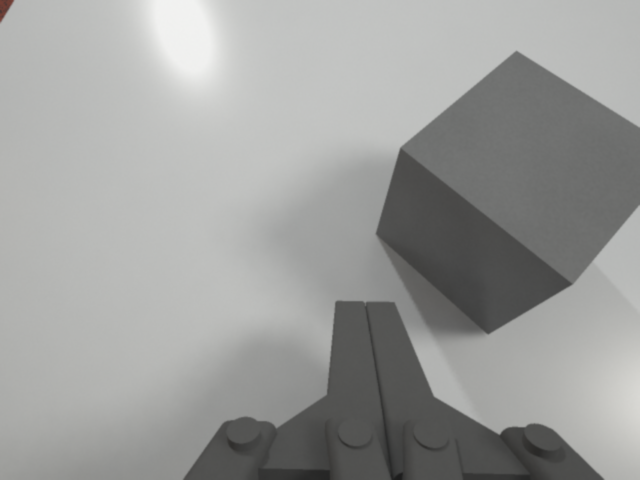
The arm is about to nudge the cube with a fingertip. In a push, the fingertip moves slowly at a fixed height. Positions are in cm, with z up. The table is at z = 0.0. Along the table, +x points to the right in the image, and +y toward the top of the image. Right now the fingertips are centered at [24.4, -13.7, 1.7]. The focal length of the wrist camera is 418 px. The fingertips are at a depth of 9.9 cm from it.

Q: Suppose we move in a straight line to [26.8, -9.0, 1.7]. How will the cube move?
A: It slides, and turns clockwise by about 25° (seen from above).
